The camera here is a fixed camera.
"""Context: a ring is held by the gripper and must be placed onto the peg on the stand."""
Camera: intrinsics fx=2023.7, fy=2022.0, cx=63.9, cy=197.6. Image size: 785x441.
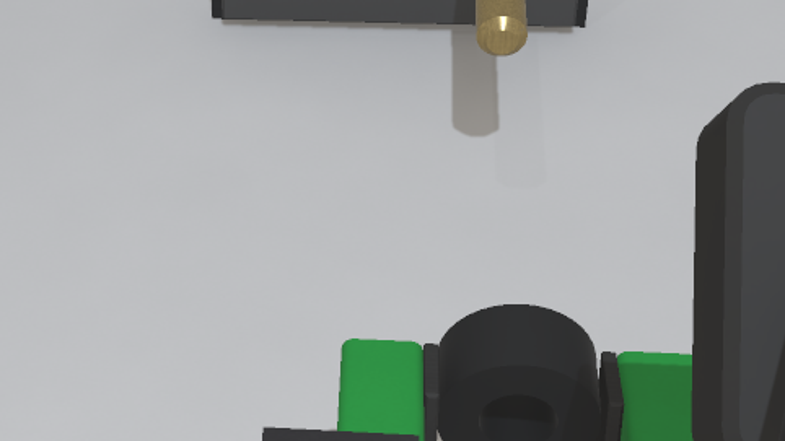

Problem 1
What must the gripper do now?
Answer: It's lined up and straight, so push it straight on.
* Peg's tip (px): x=502, y=42
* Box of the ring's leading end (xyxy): [436, 302, 595, 412]
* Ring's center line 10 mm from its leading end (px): x=517, y=402
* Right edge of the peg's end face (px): x=517, y=41
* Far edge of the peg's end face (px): x=502, y=54
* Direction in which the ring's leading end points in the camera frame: [0.14, -0.66, 0.74]
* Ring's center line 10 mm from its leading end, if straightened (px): x=517, y=402
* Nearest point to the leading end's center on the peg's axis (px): x=515, y=362
